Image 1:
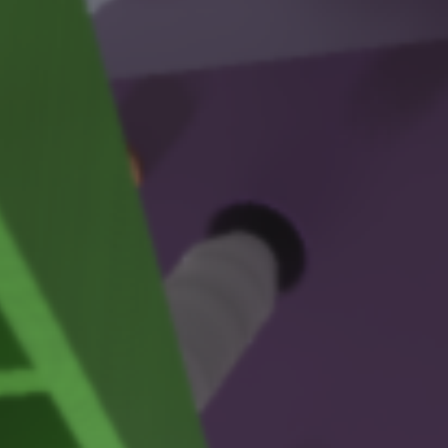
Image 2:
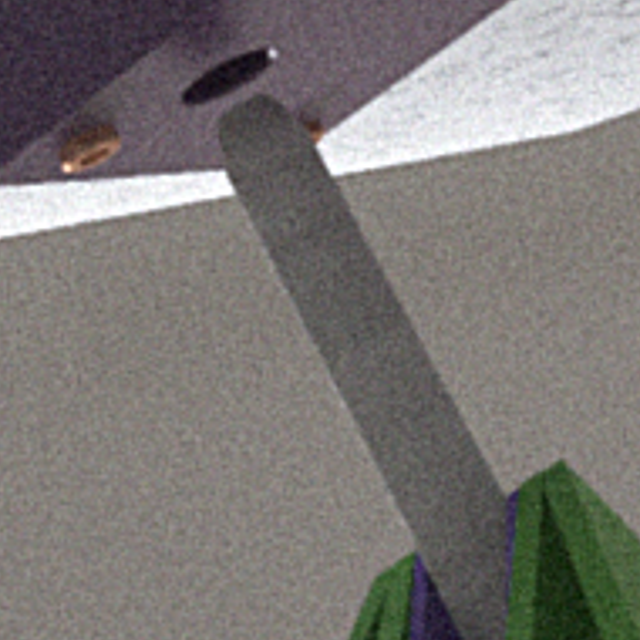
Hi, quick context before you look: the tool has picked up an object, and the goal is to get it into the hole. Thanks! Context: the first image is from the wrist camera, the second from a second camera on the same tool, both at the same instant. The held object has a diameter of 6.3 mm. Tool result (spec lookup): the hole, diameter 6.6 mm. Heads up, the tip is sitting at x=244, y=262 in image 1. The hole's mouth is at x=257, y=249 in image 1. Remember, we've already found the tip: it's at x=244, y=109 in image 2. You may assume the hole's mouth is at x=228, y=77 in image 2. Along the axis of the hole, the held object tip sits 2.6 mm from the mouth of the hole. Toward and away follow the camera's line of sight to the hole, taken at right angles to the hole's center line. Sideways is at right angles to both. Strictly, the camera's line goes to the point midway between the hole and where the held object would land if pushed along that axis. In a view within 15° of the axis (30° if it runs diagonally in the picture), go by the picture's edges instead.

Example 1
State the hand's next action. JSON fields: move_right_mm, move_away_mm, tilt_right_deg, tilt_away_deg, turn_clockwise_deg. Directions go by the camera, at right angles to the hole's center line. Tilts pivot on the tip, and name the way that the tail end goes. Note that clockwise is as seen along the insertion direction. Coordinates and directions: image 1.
{"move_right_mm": 0.1, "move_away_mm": 0.1, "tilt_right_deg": 0, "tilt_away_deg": 0, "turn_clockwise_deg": 0}
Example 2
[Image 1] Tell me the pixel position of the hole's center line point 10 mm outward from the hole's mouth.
x=210, y=311
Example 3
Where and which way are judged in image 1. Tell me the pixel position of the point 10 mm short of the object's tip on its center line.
x=196, y=325
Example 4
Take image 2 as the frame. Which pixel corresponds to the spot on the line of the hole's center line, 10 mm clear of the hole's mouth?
x=295, y=205
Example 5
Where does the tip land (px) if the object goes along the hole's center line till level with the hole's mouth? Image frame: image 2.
x=227, y=77
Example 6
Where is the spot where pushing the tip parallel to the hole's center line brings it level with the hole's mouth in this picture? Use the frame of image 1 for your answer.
x=256, y=247
